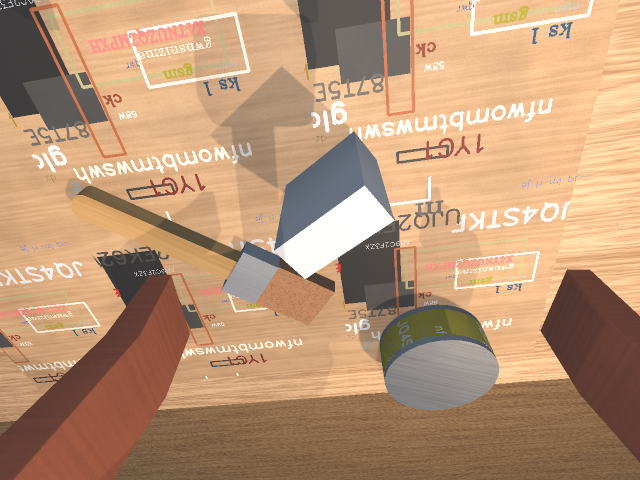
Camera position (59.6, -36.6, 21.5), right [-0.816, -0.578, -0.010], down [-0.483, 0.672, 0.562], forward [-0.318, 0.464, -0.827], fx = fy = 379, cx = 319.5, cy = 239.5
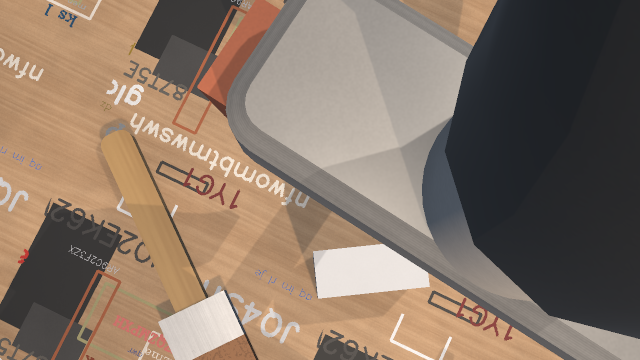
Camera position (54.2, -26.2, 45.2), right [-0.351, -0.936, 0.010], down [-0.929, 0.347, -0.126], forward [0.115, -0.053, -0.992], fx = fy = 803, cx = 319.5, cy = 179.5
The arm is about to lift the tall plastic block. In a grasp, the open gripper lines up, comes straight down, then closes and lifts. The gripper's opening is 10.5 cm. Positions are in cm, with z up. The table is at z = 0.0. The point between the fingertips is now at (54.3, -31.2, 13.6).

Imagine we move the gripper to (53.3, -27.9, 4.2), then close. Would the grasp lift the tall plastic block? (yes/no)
yes

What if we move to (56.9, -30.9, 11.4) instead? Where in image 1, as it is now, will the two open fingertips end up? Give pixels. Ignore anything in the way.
(124, 228) and (459, 222)

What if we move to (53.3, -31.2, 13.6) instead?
(213, 321) and (574, 317)

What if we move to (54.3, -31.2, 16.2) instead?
(146, 386) and (610, 383)

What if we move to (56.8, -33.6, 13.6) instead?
(126, 201) and (577, 193)
